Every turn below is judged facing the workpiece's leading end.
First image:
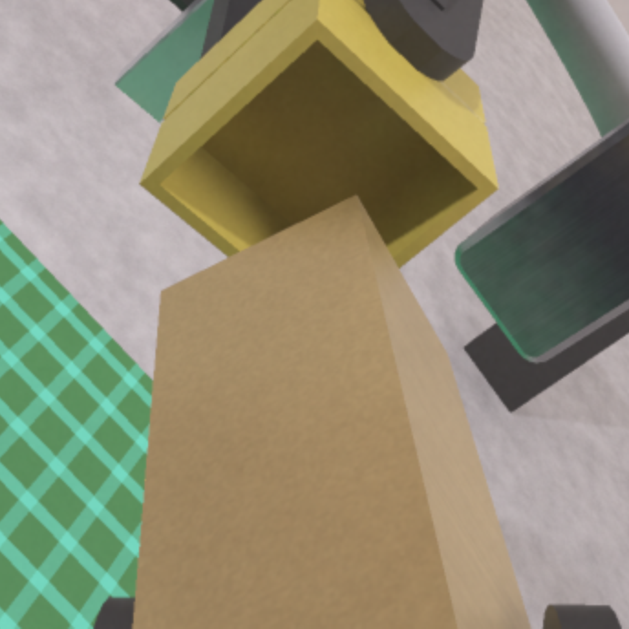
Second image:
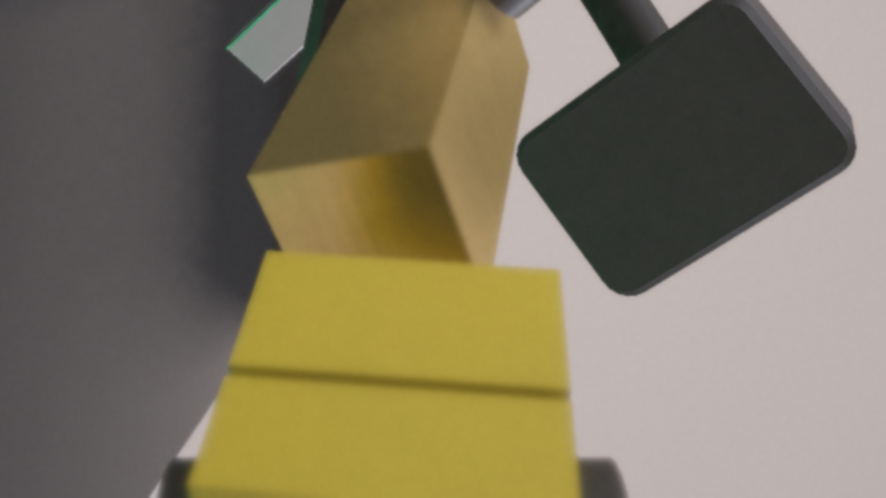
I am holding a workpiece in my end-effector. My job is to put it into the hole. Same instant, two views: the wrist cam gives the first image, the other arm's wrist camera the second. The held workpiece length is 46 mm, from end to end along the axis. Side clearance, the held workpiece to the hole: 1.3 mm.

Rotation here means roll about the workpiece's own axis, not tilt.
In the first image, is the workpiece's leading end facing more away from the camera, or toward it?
away
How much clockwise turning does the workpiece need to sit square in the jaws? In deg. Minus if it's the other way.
-26.8
